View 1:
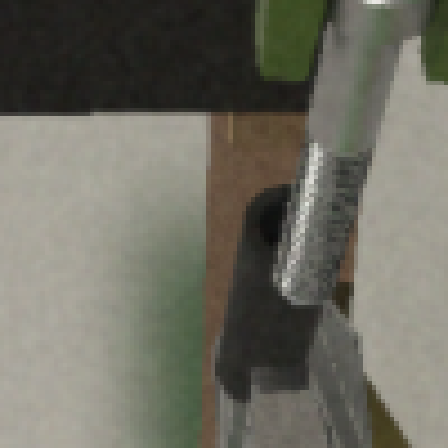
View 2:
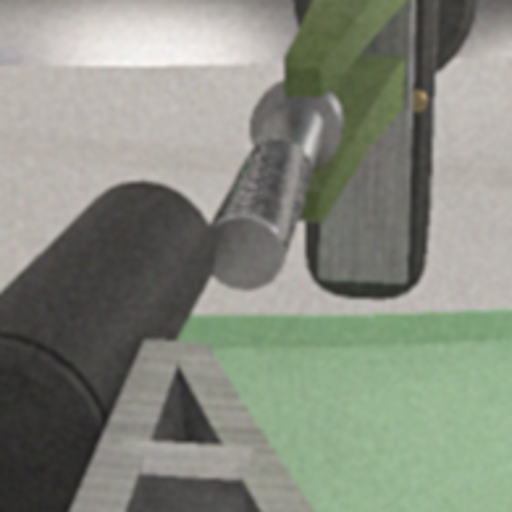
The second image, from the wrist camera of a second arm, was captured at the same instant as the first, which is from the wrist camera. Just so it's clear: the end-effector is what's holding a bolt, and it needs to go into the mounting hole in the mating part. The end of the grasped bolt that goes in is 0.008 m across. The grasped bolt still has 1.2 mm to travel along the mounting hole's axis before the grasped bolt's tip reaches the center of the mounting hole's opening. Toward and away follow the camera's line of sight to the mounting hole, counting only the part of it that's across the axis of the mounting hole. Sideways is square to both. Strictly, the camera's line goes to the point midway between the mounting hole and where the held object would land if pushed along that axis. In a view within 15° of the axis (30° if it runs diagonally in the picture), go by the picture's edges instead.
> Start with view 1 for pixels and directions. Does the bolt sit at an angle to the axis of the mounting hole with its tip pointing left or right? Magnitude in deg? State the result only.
Right, 1°
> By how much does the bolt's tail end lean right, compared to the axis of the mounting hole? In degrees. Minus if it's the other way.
-1
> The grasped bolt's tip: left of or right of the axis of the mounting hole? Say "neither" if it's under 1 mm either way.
Right
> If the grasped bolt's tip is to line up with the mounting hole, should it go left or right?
Left
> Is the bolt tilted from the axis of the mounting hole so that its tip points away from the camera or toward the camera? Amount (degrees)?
Toward, 1°
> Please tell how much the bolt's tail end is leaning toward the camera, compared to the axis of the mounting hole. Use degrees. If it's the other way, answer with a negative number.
-1
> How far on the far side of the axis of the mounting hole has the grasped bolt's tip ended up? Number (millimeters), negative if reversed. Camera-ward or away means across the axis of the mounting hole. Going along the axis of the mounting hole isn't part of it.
-8.3
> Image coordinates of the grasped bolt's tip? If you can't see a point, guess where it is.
(305, 280)
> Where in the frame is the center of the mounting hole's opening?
(294, 226)
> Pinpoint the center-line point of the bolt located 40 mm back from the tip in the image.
(358, 61)
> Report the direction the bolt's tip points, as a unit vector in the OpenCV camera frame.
[0.03, 0.48, 0.87]
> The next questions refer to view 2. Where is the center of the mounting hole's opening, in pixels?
(146, 248)
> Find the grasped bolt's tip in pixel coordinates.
(243, 253)
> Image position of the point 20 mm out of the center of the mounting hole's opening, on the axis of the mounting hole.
(191, 188)
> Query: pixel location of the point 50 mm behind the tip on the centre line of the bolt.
(295, 128)
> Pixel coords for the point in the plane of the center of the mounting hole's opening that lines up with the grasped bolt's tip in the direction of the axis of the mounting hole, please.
(240, 258)
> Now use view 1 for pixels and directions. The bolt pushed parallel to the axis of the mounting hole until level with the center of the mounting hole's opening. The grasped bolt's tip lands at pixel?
(303, 285)
